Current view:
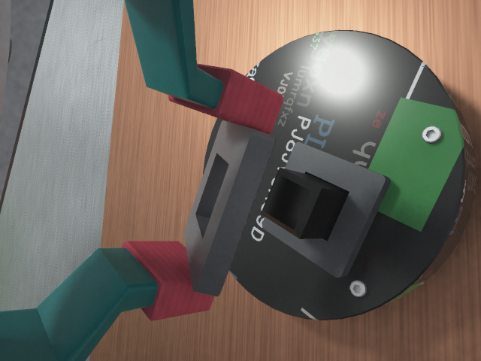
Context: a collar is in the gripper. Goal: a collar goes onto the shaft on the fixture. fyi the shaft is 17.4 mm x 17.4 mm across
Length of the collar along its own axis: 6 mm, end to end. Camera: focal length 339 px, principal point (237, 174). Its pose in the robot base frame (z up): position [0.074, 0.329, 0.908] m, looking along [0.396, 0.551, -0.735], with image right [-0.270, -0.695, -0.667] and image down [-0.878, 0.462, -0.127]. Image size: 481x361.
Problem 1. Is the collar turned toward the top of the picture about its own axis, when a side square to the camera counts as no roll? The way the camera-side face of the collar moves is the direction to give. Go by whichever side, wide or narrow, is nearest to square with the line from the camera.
No
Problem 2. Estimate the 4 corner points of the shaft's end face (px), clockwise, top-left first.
(278, 174), (310, 190), (293, 230), (263, 211)
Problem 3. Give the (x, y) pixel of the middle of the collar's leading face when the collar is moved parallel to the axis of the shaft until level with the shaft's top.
(284, 204)
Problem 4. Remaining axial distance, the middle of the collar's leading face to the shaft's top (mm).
25.4 mm
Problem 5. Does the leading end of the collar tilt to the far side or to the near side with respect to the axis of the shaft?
Near side
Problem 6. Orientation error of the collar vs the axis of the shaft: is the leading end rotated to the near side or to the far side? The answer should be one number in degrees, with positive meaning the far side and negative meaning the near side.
-31
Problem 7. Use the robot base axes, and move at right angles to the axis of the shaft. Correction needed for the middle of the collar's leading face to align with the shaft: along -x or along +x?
+x
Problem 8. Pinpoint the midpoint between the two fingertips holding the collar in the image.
(219, 193)
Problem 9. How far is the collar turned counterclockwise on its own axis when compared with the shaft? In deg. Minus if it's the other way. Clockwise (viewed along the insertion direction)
3
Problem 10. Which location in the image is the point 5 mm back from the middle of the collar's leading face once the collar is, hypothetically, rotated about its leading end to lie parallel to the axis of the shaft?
(217, 196)
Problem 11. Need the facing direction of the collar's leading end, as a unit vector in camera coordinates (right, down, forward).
[0.92, 0.29, 0.26]
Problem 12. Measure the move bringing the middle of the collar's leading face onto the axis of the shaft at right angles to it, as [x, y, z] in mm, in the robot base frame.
[0.7, -0.7, 0.0]
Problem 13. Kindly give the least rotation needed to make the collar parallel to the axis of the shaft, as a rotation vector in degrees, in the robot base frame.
[22, -24, 0]
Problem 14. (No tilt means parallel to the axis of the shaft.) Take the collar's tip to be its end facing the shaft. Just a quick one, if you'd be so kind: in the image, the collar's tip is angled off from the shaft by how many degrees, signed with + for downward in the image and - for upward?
+10°
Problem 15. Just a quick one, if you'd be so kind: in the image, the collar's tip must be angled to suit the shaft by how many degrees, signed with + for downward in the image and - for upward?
-10°
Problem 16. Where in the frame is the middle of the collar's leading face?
(230, 198)
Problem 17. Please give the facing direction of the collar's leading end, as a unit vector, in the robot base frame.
[-0.40, -0.36, -0.84]
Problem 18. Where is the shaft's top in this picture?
(285, 201)
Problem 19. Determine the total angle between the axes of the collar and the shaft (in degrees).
33°
